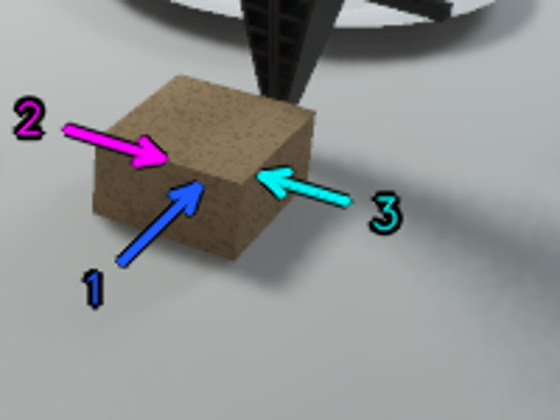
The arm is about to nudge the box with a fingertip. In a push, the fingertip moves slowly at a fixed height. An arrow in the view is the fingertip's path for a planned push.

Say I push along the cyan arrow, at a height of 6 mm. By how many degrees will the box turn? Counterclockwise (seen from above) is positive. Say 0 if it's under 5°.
14
